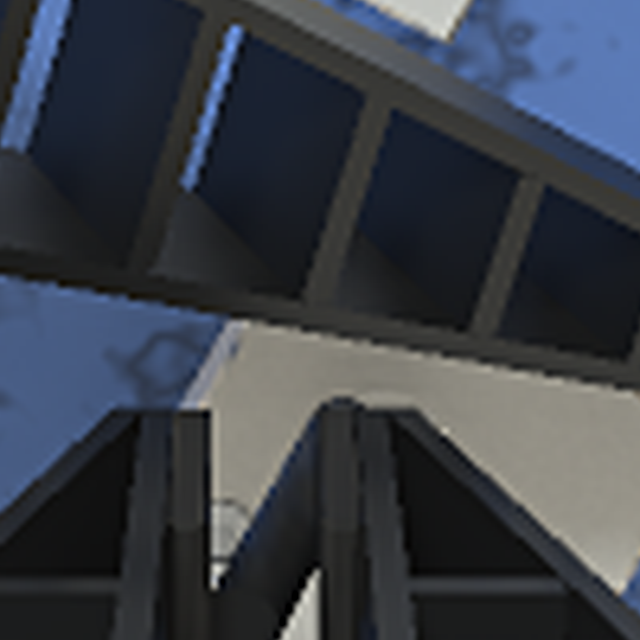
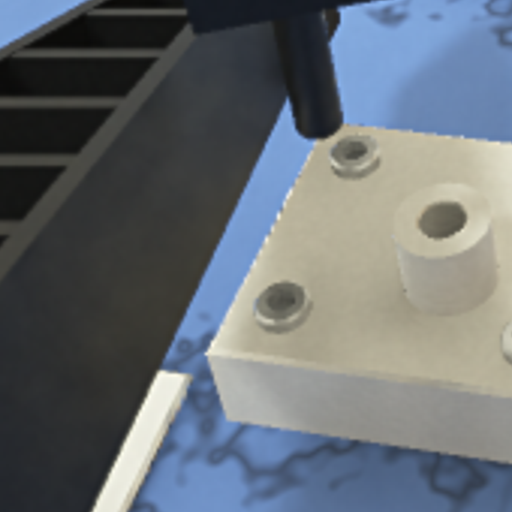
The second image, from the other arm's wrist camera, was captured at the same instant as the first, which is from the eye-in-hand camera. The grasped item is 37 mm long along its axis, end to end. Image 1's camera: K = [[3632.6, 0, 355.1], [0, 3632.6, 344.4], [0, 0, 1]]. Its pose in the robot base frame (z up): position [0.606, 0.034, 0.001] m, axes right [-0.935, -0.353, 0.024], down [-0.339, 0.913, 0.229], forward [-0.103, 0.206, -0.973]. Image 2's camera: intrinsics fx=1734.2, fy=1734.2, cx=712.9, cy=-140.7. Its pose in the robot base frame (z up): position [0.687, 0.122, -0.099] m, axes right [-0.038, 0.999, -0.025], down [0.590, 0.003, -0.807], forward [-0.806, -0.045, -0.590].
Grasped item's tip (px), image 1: (343, 431)
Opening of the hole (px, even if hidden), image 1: (383, 493)
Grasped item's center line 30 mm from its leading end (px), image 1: (260, 587)
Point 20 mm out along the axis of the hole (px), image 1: (394, 586)
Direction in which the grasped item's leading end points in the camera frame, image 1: [0.13, -0.24, 0.96]
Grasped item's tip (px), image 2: (319, 120)
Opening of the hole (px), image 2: (442, 219)
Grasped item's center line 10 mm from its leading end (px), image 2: (303, 45)
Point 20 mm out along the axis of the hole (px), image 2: (415, 61)
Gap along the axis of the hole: 19 mm
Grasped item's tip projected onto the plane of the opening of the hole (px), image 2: (351, 267)
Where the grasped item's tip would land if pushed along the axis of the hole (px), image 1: (337, 356)
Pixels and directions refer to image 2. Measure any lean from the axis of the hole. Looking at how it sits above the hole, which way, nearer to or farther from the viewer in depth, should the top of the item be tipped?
Away from the viewer
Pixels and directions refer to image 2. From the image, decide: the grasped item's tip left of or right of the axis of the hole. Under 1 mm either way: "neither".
Left
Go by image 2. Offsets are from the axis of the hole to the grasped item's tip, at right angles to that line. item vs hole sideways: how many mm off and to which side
9 mm, left
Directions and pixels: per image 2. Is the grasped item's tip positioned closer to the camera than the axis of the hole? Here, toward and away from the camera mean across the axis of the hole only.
Yes
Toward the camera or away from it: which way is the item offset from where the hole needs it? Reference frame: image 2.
Toward
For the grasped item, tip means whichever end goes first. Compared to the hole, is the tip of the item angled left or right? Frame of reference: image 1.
Right.
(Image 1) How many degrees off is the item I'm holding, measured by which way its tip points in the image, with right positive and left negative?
9°
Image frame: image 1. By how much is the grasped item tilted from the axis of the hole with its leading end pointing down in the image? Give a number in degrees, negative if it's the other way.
-1
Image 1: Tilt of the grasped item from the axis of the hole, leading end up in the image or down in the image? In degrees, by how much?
Up, 1°
